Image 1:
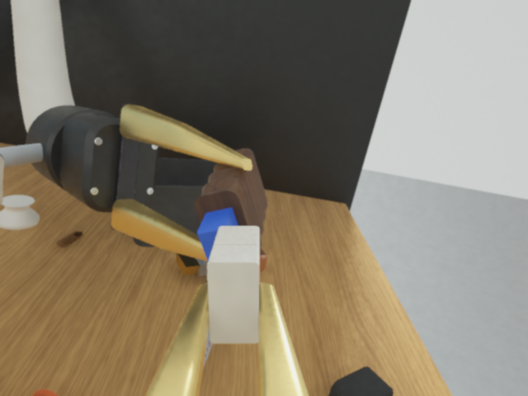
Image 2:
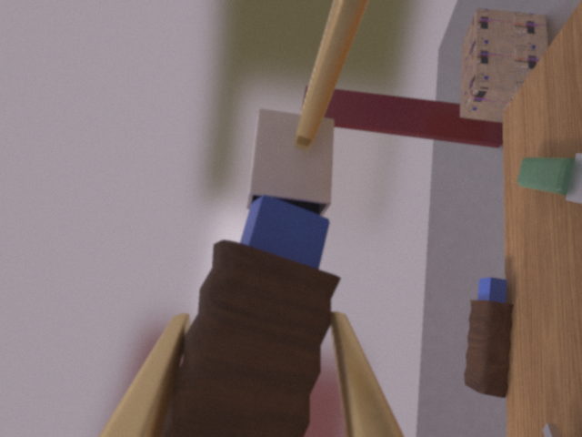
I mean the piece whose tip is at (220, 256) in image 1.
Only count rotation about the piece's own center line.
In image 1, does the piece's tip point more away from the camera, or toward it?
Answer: toward

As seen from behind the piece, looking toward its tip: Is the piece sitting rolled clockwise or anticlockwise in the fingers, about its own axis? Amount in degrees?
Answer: clockwise, 23°

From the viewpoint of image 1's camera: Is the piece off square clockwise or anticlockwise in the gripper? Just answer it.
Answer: anticlockwise

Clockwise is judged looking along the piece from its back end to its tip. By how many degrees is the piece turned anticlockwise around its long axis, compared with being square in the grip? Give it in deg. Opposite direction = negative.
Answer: -23

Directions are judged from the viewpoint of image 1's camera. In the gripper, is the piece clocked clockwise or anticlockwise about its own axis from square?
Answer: anticlockwise
